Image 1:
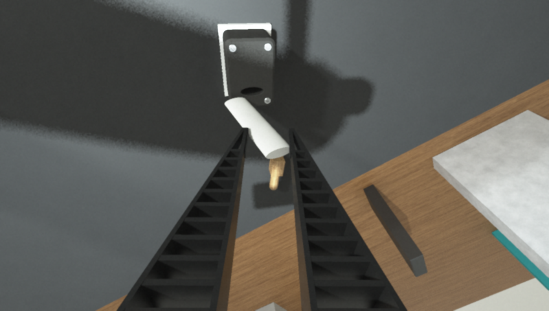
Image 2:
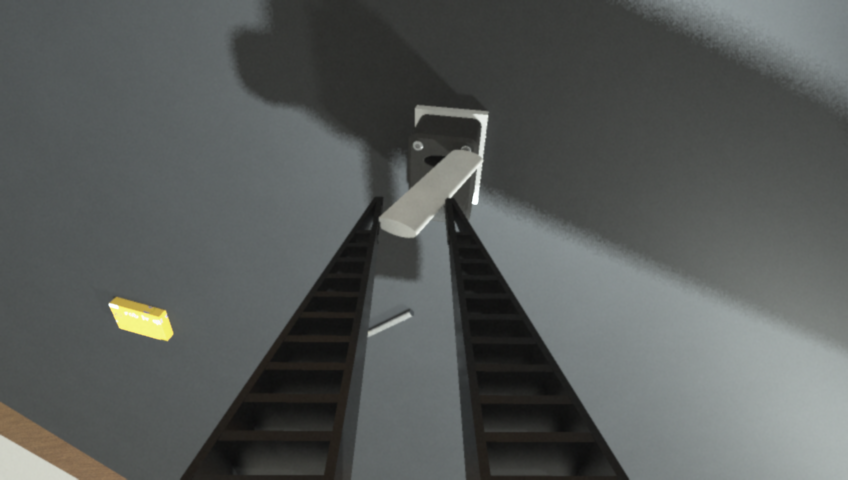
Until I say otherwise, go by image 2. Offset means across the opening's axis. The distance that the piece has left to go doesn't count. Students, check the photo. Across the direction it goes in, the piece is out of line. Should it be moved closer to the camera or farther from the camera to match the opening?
Farther
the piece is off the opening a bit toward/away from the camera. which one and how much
toward, 8.5 mm
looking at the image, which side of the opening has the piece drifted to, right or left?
right
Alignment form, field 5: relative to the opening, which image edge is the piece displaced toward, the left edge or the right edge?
Right edge
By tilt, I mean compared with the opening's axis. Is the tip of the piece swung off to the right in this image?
Yes.
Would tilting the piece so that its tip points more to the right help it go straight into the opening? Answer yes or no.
no
